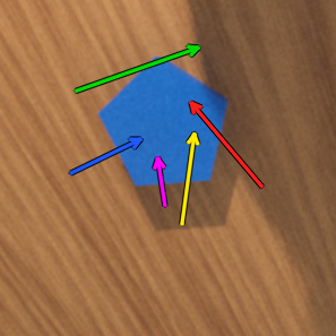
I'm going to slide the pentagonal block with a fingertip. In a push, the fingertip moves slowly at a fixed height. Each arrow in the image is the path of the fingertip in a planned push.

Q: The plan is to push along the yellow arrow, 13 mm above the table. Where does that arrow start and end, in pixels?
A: From (182, 223) to (194, 134)

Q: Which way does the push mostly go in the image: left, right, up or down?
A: up

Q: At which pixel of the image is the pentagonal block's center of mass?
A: (168, 126)

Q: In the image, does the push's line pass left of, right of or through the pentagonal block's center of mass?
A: Right of it

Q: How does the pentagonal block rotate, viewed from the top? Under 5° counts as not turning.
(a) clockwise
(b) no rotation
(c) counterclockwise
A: c
